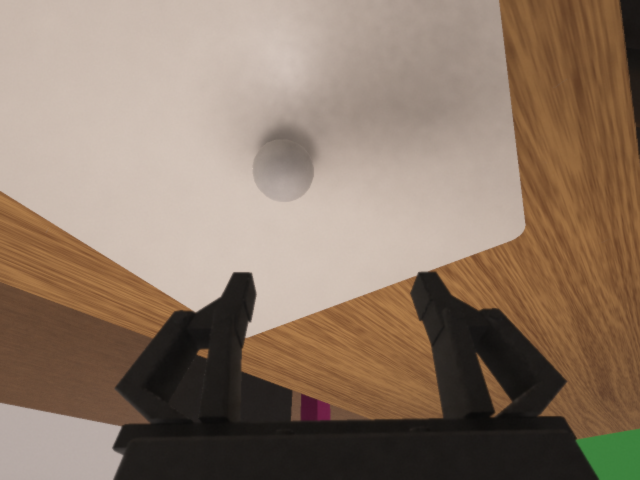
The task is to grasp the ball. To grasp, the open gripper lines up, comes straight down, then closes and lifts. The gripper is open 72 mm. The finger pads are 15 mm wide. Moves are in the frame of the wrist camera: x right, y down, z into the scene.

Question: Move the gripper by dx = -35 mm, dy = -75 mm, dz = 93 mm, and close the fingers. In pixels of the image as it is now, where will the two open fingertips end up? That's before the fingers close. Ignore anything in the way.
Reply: (238, 169) and (329, 170)

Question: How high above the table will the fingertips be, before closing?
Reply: 22 mm

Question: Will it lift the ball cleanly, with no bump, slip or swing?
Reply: Yes

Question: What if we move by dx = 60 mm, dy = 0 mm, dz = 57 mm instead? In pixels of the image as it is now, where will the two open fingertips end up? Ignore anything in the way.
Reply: (366, 269) and (473, 269)

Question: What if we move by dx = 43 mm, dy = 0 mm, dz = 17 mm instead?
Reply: (347, 278) and (485, 277)

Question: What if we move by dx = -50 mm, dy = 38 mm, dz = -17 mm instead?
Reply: (113, 389) and (301, 386)

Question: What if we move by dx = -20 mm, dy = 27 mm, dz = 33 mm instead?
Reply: (233, 321) and (359, 320)

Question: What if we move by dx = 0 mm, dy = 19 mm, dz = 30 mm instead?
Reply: (267, 308) and (395, 307)

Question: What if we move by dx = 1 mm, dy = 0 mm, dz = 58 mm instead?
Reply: (276, 269) and (384, 269)

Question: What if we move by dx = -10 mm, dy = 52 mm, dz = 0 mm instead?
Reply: (232, 400) and (392, 397)

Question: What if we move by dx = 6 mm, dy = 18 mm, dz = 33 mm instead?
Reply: (278, 305) and (403, 304)
